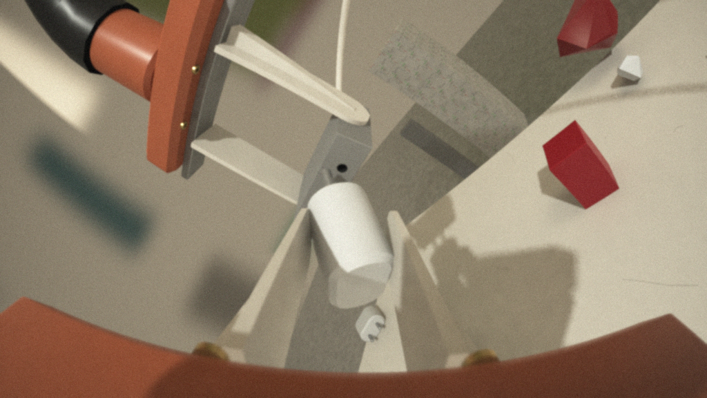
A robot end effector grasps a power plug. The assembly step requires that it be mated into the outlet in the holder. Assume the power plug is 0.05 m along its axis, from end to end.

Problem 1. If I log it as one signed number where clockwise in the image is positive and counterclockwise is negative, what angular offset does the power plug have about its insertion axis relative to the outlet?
-24.2°
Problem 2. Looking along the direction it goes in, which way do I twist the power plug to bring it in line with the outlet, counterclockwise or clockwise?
Twist it 24.2° clockwise.
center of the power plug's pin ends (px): [325, 187]
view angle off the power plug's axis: 48.4°
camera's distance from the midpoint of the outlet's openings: 13.6 cm
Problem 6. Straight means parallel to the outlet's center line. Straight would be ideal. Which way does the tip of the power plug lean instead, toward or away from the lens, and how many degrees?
Toward the lens, 5.2°
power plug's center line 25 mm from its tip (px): [341, 231]
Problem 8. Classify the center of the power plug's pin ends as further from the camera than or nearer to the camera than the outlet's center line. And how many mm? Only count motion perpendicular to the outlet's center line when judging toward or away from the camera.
0.7 mm nearer
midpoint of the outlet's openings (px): [333, 183]
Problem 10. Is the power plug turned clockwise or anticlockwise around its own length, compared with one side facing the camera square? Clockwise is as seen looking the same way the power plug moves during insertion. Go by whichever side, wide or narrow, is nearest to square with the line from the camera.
clockwise
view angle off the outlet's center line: 39.6°
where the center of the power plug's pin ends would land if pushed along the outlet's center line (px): [326, 181]
